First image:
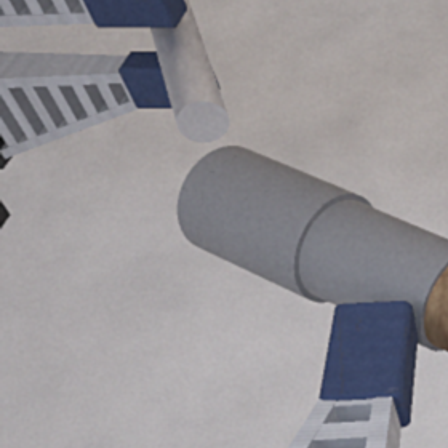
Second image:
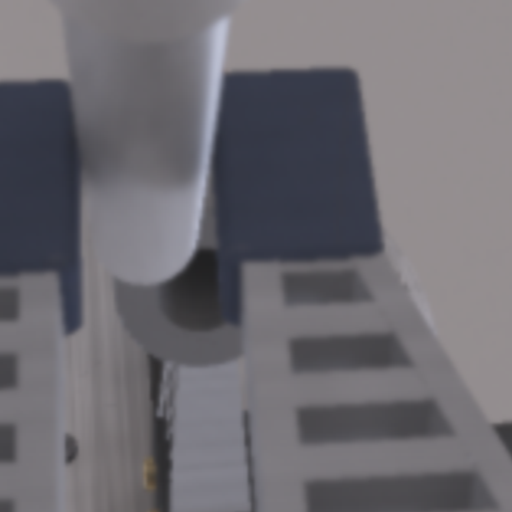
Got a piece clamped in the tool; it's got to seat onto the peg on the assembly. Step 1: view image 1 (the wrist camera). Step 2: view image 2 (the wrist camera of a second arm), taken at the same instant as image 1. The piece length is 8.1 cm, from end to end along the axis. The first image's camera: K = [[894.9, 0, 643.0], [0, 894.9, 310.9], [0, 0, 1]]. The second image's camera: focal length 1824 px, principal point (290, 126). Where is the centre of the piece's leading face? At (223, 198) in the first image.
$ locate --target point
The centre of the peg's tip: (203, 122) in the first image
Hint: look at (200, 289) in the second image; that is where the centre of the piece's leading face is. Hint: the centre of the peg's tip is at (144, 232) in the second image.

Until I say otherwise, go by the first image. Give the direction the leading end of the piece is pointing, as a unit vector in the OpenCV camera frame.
[-0.88, -0.36, 0.32]

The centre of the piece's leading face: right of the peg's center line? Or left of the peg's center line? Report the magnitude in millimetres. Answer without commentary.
0 mm

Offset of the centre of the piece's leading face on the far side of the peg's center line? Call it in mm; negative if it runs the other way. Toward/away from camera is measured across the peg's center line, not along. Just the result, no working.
-5

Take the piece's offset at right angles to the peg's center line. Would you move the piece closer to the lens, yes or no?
No

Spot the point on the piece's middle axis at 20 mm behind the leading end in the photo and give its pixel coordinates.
(323, 242)

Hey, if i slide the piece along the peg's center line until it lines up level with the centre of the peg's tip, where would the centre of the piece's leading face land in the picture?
(192, 95)

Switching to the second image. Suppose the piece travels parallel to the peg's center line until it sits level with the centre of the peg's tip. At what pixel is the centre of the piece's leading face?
(212, 228)

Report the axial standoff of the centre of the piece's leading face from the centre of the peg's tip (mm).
30

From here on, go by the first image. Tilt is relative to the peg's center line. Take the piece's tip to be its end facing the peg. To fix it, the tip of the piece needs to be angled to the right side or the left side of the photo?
It needs to be angled to the right side.

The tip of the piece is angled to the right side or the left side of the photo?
It is angled to the left side.

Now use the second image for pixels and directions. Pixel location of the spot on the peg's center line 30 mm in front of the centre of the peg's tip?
(143, 294)

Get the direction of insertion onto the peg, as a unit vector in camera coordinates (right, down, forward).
[0.08, -0.25, -0.96]

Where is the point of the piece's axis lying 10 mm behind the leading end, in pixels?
(195, 248)

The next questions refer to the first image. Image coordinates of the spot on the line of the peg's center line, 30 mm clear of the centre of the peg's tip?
(235, 226)

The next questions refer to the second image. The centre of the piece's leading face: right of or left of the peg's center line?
right
